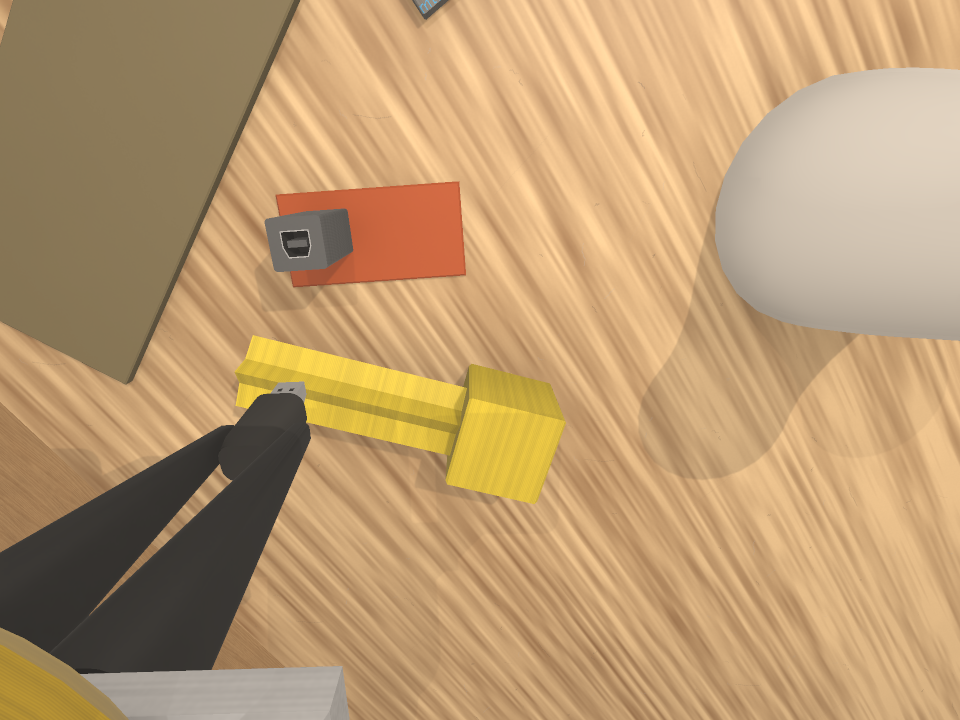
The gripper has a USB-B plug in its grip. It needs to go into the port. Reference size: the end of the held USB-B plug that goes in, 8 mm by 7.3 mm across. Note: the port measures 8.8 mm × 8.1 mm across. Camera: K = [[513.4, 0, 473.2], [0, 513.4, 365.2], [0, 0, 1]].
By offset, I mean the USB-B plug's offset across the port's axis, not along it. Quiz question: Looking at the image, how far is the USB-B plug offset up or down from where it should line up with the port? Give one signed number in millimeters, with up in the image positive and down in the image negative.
-43 mm

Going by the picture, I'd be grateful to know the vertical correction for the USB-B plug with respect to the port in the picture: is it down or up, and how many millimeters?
Up, 43 mm

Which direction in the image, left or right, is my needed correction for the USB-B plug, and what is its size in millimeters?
Left, 1 mm

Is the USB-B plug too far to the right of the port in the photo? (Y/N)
Y

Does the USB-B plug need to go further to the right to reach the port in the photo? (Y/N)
N

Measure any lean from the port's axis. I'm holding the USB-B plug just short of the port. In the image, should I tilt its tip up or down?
Down

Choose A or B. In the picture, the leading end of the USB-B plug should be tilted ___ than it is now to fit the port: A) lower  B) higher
A

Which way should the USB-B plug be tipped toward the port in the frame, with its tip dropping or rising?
dropping
